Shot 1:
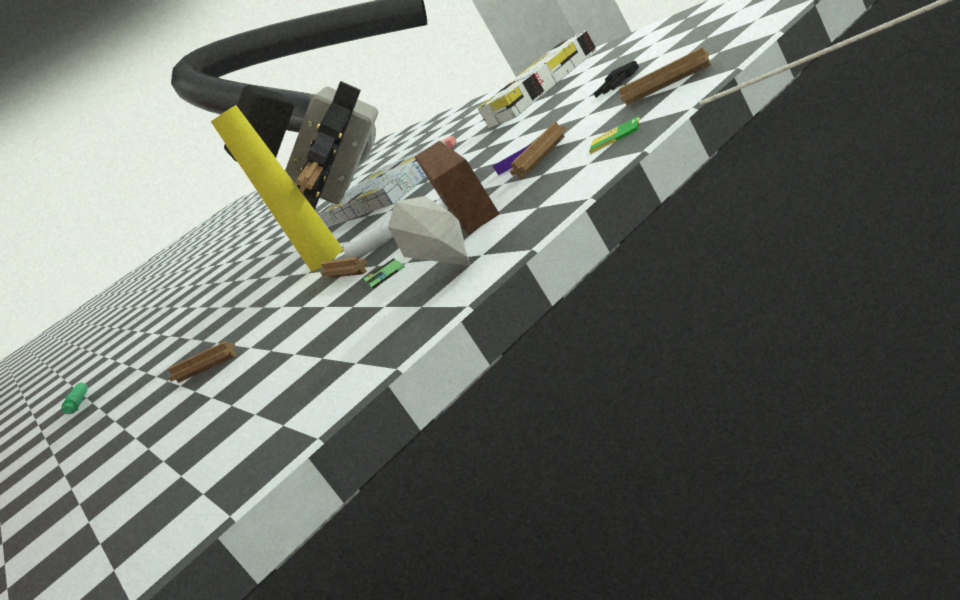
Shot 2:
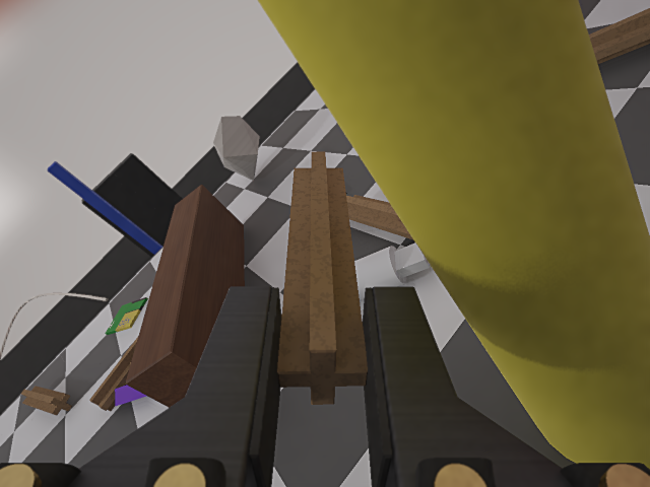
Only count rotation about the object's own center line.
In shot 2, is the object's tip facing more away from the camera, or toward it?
Away

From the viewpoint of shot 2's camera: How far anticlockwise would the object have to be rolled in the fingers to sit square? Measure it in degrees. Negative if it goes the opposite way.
0
